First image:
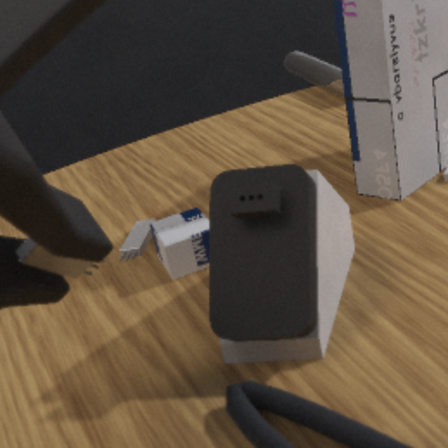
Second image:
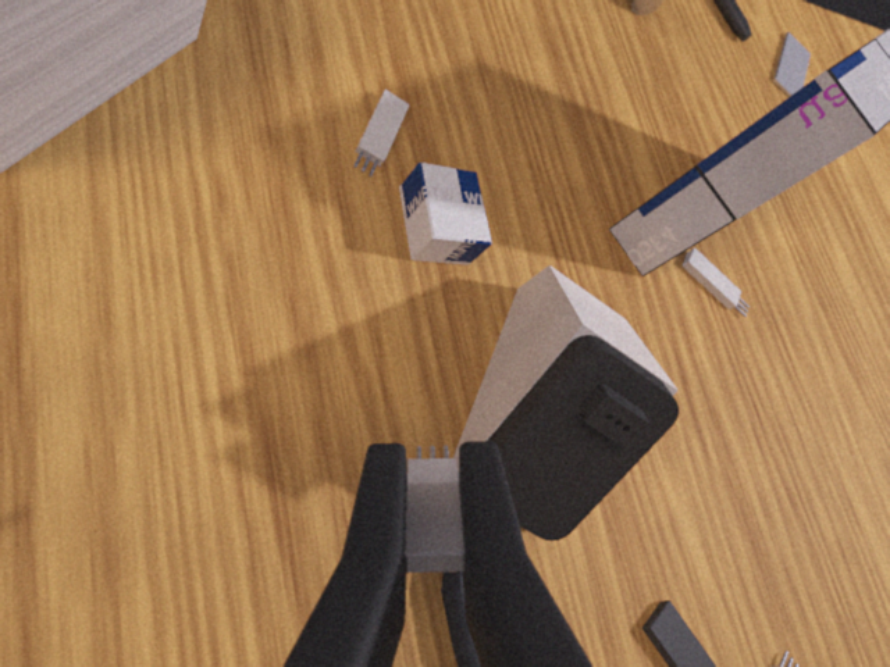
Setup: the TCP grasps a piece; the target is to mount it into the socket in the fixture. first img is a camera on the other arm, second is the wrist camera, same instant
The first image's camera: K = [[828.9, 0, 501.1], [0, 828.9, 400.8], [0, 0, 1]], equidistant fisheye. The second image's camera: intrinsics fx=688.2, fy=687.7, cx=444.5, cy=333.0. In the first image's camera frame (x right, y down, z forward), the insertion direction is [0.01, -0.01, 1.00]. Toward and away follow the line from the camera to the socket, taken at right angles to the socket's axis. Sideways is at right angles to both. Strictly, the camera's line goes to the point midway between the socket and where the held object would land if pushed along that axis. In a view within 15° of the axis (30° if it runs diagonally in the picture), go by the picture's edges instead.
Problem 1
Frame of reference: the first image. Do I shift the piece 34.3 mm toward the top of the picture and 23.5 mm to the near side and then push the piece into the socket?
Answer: Not yet. Turn the piece 36 degrees clockwise, as seen from its back end. Then make that move, and slide it straight in.
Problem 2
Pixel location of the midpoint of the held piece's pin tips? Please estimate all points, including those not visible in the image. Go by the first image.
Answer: [97, 267]
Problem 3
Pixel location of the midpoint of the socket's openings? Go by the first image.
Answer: [251, 197]
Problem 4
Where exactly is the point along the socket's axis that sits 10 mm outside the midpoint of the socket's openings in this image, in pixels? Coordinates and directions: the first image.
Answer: [239, 189]
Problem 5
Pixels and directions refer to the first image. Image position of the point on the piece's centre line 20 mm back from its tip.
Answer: [58, 253]
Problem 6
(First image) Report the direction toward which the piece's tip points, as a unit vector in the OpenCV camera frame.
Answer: [0.02, 0.01, 1.00]
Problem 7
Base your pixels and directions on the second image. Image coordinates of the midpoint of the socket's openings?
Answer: [618, 423]
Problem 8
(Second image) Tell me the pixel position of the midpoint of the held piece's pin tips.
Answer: [431, 447]
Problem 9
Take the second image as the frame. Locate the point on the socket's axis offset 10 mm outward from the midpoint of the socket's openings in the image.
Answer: [630, 447]
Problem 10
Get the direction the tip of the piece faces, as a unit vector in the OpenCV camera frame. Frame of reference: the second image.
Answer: [-0.03, -0.36, 0.93]
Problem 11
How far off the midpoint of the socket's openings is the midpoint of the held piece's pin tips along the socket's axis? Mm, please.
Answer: 18.8 mm
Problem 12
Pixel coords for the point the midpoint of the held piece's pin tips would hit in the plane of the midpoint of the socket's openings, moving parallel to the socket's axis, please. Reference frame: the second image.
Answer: [431, 401]
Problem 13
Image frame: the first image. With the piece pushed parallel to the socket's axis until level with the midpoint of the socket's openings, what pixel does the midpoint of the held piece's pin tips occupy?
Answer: [128, 276]
